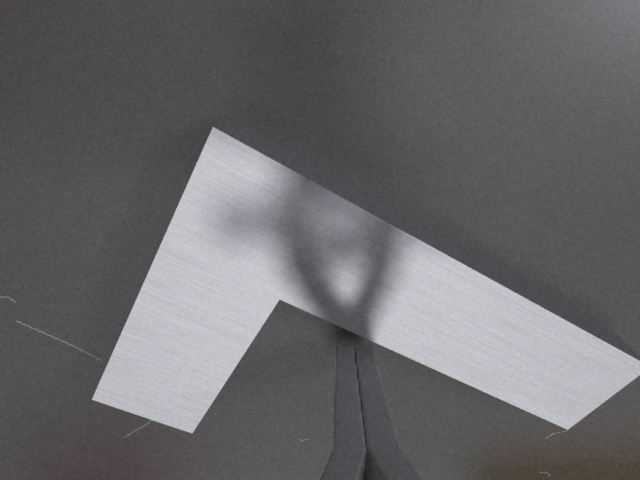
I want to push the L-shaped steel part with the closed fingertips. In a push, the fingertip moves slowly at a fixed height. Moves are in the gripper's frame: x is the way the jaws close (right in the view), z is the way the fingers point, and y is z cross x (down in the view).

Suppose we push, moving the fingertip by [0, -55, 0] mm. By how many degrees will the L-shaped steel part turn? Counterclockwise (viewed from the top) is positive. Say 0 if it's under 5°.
30

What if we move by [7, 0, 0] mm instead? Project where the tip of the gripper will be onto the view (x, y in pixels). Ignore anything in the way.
[379, 363]

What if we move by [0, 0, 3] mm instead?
[352, 355]
